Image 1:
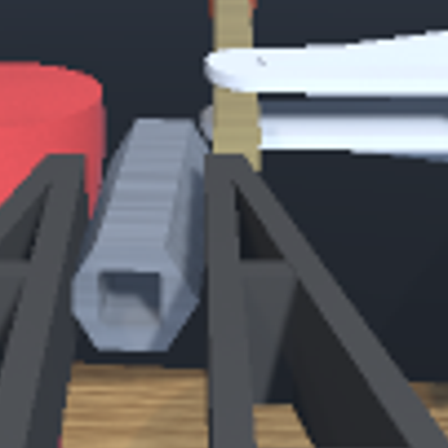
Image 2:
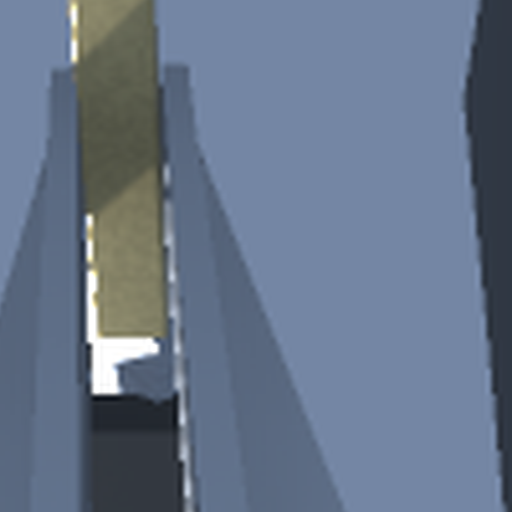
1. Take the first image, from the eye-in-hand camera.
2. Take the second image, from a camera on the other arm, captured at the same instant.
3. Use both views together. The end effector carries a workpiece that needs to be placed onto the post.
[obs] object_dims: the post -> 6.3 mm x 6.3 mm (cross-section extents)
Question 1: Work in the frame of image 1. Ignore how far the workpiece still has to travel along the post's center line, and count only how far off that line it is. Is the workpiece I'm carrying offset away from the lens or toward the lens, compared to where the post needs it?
It's offset away from the lens.
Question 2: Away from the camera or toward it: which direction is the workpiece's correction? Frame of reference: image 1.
Toward the camera.
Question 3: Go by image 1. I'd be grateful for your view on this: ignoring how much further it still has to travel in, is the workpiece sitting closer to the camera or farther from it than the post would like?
farther
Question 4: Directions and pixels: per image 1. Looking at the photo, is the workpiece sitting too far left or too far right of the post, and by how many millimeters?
Too far left, 9.7 mm
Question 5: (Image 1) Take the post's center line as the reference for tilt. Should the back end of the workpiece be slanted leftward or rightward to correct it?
It should be slanted rightward.
